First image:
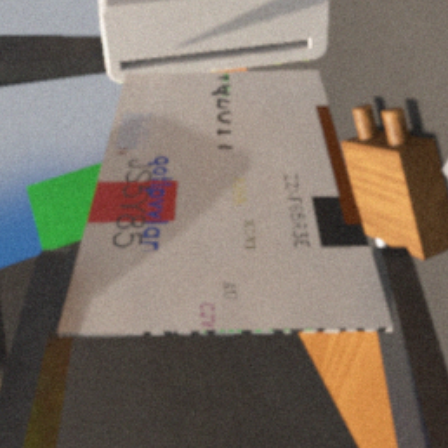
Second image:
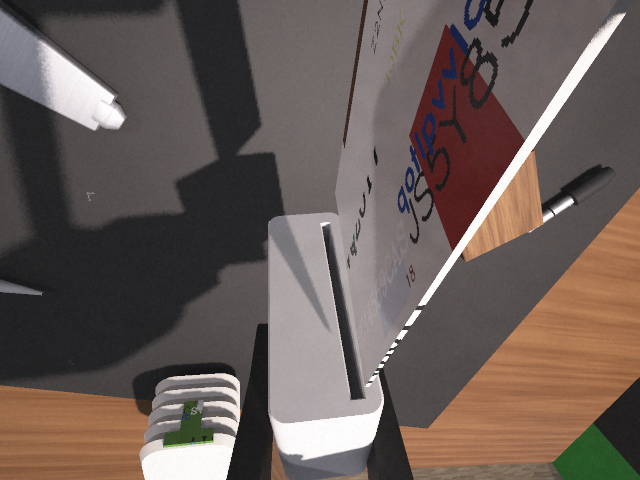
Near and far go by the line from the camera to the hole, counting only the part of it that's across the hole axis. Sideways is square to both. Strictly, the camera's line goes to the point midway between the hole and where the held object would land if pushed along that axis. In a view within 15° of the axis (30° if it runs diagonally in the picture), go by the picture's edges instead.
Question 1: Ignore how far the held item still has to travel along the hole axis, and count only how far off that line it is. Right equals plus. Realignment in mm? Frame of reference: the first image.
1.1 mm

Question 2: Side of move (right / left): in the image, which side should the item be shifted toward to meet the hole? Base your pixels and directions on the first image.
Right

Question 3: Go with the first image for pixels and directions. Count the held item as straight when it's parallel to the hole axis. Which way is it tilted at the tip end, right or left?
right

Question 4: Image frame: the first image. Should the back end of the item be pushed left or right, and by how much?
Right, 12°

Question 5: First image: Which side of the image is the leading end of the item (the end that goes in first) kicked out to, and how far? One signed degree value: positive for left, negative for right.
-12°

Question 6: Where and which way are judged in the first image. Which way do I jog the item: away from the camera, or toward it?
toward
